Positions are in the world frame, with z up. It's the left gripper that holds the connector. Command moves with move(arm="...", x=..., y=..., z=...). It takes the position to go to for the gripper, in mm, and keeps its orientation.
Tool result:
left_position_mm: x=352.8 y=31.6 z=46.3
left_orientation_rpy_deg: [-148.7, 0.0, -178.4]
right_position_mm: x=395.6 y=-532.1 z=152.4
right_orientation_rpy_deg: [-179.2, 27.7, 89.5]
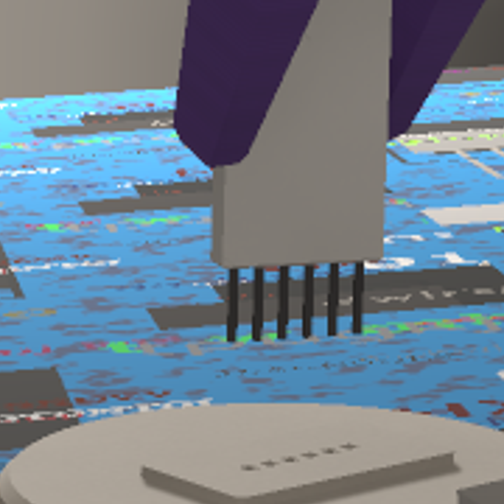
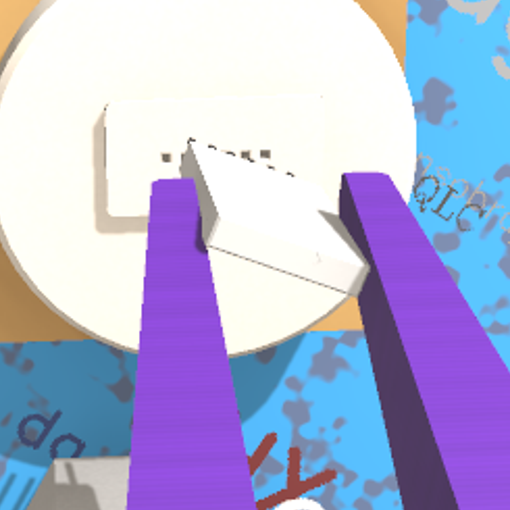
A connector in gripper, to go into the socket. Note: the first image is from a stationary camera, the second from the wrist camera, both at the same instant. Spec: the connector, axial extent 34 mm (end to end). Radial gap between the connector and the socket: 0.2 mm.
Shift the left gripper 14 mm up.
move(arm="left", x=352.8, y=31.6, z=60.3)
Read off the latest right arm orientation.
[-179.2, 27.7, 89.5]
